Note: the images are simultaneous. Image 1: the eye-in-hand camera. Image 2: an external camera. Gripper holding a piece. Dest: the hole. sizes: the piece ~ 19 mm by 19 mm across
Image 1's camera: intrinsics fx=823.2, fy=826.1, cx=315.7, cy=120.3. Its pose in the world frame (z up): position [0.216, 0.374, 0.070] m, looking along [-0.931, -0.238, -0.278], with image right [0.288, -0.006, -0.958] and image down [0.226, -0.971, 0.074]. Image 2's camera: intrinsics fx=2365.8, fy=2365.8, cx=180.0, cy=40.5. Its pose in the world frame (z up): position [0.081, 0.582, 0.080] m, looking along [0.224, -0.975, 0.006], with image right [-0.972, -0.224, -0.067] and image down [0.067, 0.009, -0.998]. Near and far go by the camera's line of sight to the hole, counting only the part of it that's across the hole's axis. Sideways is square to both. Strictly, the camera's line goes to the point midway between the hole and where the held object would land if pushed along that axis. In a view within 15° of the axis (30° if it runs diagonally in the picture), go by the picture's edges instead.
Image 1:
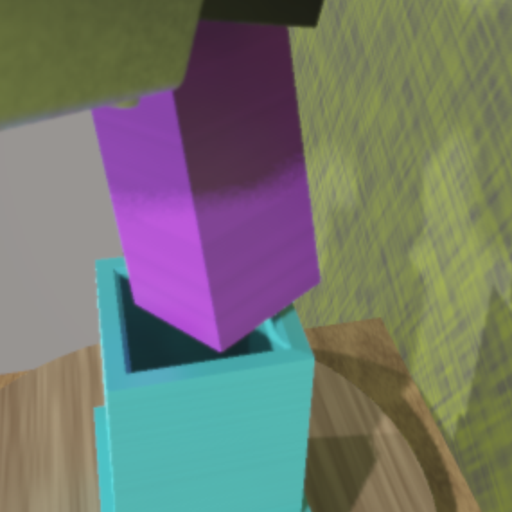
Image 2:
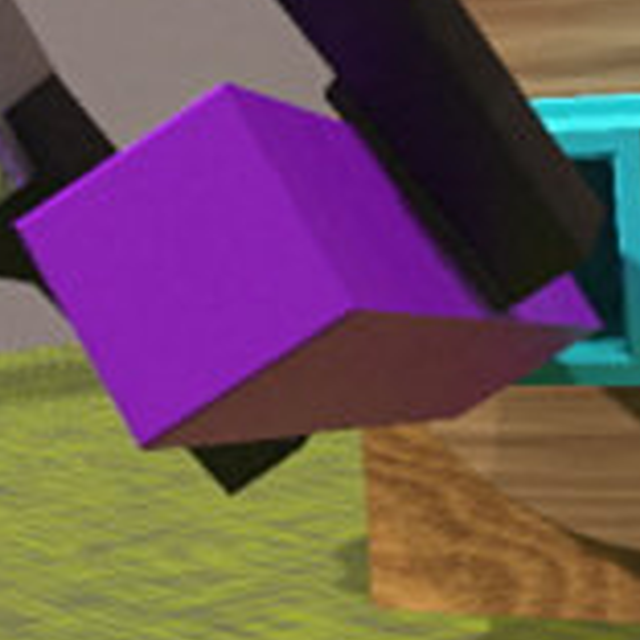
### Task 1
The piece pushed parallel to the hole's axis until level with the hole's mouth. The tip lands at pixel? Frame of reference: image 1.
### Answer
(227, 318)

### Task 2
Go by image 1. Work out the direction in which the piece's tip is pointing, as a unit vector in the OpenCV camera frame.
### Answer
[0.11, 0.92, 0.37]

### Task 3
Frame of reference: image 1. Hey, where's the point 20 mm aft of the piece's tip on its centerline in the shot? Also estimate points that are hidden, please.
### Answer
(205, 169)

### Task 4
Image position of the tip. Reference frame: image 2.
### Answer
(483, 298)

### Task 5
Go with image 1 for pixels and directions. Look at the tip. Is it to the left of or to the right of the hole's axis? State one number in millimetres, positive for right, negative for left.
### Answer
4.4

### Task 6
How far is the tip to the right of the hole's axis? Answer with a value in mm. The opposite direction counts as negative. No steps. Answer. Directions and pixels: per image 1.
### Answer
4.4

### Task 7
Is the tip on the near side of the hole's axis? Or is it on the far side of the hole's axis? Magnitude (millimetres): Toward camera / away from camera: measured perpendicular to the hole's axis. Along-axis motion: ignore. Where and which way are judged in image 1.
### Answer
Near side, 2.8 mm

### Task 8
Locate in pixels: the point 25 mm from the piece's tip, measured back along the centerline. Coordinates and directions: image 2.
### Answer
(429, 292)

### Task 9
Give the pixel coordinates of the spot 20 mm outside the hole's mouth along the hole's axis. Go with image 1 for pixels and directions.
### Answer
(197, 192)

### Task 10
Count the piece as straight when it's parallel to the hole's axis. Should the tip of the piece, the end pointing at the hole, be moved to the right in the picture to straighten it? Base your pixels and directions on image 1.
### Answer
No

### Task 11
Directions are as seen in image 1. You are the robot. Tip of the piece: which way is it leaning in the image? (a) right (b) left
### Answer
a

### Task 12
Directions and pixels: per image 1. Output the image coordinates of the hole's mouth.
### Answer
(197, 306)

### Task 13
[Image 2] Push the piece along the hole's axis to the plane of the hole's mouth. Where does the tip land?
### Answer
(497, 294)

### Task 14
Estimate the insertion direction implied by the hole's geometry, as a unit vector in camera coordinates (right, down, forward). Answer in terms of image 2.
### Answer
[0.46, -0.03, 0.89]

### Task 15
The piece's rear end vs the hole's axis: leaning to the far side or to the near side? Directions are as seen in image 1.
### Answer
Far side

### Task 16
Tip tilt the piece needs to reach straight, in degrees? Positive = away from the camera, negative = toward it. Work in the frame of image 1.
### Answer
+7°

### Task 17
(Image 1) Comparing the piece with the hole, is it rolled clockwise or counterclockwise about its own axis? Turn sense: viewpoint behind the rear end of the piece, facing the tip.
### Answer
Counterclockwise

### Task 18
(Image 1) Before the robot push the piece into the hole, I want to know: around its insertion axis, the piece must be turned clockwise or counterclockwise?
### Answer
Clockwise

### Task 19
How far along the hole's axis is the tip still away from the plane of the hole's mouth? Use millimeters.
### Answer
4.3 mm

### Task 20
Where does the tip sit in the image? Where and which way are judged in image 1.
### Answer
(228, 295)

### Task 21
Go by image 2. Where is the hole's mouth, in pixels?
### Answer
(525, 259)

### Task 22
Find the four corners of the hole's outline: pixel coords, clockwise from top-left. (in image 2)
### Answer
(429, 166), (611, 159), (625, 354), (442, 355)

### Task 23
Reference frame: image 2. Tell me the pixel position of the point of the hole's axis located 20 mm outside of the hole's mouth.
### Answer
(460, 279)

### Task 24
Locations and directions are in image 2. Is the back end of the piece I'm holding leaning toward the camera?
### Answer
Yes.

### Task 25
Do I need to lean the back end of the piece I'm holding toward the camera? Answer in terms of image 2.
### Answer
No.

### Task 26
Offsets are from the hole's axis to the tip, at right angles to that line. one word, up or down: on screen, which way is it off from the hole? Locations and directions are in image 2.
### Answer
down

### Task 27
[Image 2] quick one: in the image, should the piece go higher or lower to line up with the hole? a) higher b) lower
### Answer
a
